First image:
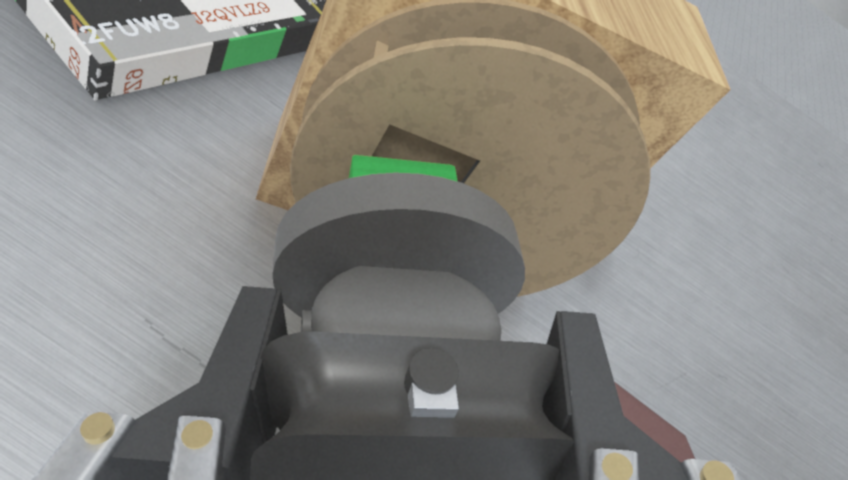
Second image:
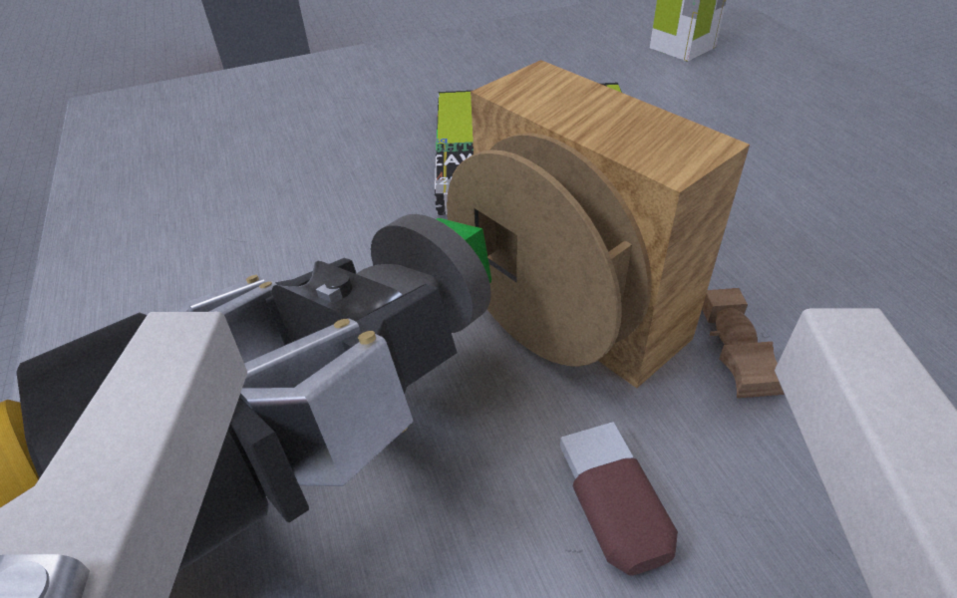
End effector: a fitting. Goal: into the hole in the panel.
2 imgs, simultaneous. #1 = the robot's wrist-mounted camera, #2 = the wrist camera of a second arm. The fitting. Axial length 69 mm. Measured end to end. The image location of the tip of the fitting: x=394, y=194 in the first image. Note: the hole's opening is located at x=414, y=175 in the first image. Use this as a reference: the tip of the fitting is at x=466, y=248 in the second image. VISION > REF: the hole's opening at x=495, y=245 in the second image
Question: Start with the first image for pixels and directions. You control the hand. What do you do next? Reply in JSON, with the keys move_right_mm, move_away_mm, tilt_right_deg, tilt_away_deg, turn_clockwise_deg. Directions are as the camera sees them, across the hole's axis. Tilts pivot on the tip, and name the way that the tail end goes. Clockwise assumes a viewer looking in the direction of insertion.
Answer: {"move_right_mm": 4.3, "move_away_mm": 3.3, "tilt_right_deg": -8, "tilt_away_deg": 1, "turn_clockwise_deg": 13}
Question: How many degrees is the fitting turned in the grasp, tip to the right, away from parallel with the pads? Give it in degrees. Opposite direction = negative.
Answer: -8
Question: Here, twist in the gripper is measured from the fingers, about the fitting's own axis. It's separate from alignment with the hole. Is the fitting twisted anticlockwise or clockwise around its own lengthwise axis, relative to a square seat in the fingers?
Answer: clockwise
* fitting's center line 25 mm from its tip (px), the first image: x=401, y=277
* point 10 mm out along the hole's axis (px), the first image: x=412, y=204
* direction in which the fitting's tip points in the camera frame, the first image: [-0.08, -0.74, 0.66]
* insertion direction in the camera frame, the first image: [0.06, -0.75, 0.66]
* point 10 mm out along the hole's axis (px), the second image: x=476, y=257
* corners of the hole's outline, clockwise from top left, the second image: x=473, y=207, x=517, y=235, x=516, y=283, x=476, y=255
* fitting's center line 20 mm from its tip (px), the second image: x=430, y=272
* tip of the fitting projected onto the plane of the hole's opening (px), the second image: x=486, y=236
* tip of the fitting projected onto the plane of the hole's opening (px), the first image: x=398, y=163
